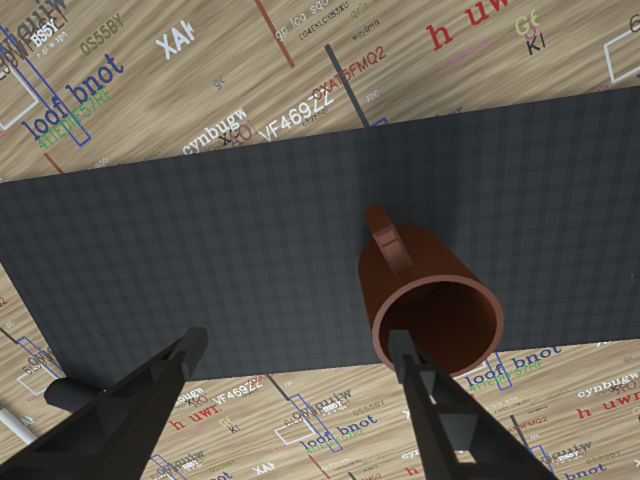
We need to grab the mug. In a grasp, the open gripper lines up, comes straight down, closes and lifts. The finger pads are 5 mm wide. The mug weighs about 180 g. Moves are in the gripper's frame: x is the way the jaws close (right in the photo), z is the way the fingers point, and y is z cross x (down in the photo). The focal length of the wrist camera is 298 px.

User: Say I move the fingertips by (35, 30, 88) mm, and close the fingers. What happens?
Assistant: It's held firmly, and lifts cleanly.

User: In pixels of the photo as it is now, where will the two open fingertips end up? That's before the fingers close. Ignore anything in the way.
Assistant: (313, 287) and (412, 288)

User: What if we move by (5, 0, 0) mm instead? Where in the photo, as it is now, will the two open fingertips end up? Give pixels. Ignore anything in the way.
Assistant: (222, 335) and (402, 338)

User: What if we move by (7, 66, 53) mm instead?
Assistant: (266, 367) and (374, 369)
